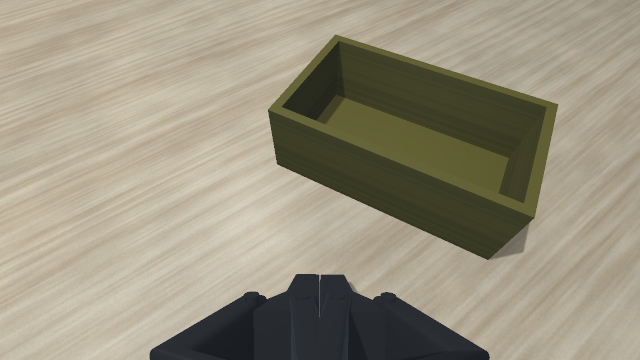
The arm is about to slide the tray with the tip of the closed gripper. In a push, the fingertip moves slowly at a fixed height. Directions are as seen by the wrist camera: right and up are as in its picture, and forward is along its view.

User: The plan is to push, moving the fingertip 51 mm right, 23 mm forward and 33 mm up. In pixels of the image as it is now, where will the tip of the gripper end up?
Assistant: [435, 200]

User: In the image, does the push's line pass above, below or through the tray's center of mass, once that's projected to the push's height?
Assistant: Below it

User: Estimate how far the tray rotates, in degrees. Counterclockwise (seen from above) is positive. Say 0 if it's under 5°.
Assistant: 19

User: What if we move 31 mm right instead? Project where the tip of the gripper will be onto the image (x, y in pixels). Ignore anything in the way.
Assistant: [402, 293]
